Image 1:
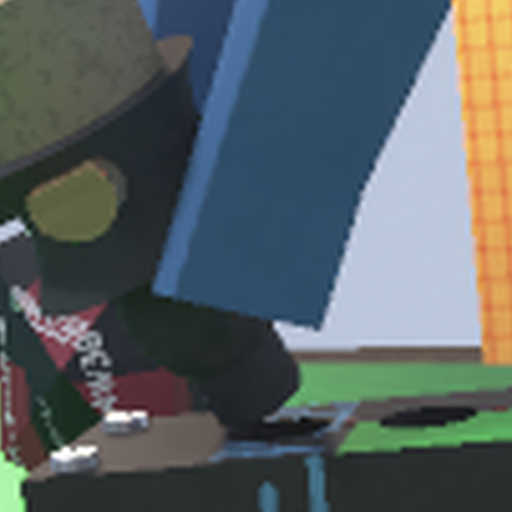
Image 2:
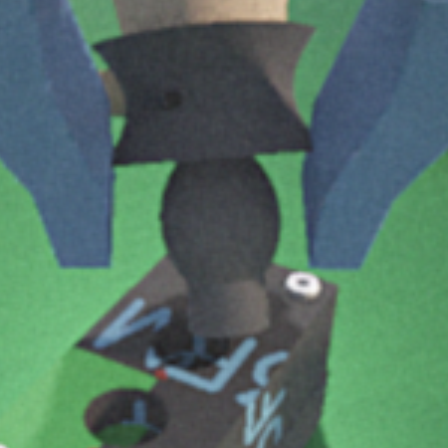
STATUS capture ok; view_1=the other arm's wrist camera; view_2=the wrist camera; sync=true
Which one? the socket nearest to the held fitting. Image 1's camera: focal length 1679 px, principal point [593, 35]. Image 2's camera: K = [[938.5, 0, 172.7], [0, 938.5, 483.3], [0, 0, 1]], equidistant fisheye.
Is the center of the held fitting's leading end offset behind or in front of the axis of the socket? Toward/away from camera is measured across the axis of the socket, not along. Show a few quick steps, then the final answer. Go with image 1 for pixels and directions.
Image 1: tip at [262, 399], socket at [279, 429]
Image 2: tip at [229, 329], socket at [189, 343]
Let g be the gap along the axis, d the offset away from image 1's camera, and s the offset to the right in image 1
s ≈ -1.9 mm
In image 1 it looks 4.5 mm out along the axis: 0.98 g + 0.2 d = 4.5
In image 2 it looks 6.8 mm across the axis (right is positive): 0.96 d - 0.28 s = 6.8
Solving: g = 3.3 mm, d = 6.5 mm
=> Behind
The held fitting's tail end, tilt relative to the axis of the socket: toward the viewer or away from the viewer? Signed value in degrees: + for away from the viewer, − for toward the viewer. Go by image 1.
-15
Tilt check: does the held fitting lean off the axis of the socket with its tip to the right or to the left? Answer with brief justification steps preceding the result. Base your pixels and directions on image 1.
Tip at [262, 399]
50 mm back along its center line: [76, 110]
If it were straight, that would be at [232, 53]
The difference has a component of 157.0 px to the left
At about 7.47 px/mm, that's 157.0 / 7.47 = 21.0 mm
Its tail end leans asin(21.0 / 50) = 25° that way, so its tip points to the right
=> Right
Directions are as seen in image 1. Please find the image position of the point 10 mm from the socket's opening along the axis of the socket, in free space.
[273, 358]
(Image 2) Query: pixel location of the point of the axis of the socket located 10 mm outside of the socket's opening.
[190, 297]
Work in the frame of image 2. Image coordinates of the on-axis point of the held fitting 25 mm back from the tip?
[217, 184]
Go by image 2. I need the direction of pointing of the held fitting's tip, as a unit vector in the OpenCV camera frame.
[0.09, 0.93, 0.34]
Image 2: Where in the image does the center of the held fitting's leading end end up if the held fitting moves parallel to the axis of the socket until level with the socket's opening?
[228, 344]
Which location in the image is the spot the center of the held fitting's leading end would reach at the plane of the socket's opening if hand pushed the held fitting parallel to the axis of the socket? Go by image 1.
[264, 422]
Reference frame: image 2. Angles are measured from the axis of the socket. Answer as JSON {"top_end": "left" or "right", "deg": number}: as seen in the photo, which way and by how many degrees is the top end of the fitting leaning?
{"top_end": "left", "deg": 7}
